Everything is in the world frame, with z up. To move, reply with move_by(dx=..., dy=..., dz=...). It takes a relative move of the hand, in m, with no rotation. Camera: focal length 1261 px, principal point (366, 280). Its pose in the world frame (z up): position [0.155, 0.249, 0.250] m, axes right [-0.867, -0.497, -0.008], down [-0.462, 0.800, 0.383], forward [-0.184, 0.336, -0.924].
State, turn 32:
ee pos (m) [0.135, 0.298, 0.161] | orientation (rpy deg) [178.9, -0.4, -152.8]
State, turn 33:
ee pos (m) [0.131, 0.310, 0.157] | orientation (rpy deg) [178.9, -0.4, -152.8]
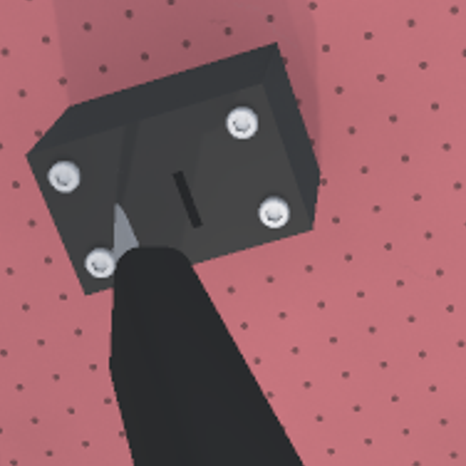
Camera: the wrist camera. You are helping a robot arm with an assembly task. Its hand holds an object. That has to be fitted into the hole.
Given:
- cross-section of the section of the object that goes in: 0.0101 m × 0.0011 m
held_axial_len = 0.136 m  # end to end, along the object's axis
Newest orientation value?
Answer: [178.9, -0.4, -152.8]

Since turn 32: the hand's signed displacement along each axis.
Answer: [-0.004, 0.012, -0.004]

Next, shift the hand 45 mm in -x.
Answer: move_by(dx=-0.045, dy=0.000, dz=0.000)

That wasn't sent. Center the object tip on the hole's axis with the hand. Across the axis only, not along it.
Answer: move_by(dx=-0.009, dy=-0.010, dz=0.000)
